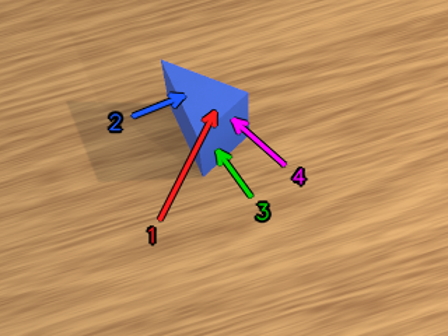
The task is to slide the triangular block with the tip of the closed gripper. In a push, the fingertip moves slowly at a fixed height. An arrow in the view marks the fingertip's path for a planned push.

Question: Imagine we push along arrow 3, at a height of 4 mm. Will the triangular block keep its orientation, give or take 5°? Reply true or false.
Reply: true
